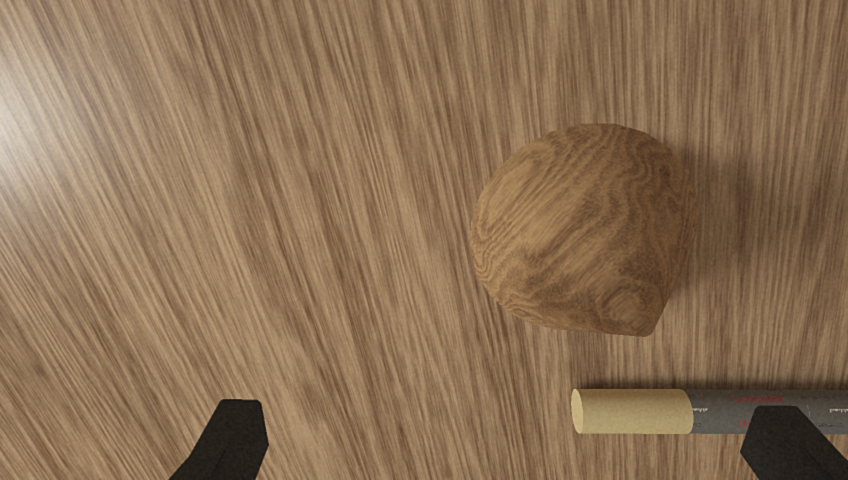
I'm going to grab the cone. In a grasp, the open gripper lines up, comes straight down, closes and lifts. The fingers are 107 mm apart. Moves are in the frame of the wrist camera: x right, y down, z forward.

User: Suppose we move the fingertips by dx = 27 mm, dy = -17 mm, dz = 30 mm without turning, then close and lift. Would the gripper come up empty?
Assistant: Yes.

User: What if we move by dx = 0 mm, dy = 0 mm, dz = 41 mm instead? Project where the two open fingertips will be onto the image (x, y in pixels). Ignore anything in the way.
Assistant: (308, 373) and (657, 377)

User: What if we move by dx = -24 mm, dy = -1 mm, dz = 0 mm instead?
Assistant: (160, 419) and (638, 425)
